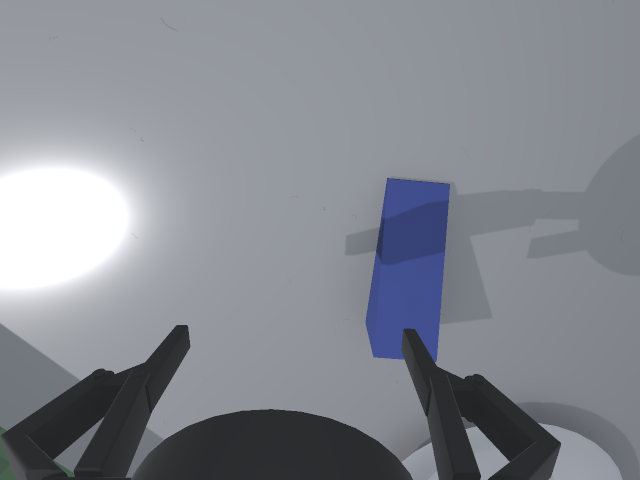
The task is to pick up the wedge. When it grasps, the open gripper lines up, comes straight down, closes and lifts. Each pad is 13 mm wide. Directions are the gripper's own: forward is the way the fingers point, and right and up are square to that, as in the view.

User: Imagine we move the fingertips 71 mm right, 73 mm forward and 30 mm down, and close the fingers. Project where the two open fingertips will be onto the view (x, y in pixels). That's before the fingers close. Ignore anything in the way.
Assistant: (326, 316) and (472, 318)

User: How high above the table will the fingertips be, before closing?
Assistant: 7 mm

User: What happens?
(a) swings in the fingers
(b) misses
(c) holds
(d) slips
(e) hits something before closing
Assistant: c

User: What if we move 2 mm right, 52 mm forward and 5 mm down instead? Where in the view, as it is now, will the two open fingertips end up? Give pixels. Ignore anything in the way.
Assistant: (221, 296) and (385, 298)

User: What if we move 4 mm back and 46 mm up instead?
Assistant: (175, 254) and (413, 258)

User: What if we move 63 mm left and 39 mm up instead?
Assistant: (46, 262) and (276, 266)

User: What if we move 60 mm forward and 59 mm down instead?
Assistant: (227, 358) and (375, 360)

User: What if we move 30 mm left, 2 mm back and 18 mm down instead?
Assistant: (132, 368) and (342, 371)

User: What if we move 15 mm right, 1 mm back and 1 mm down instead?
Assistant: (218, 339) and (433, 342)

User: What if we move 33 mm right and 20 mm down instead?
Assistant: (256, 370) and (461, 373)

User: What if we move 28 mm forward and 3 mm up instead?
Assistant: (206, 303) and (391, 306)
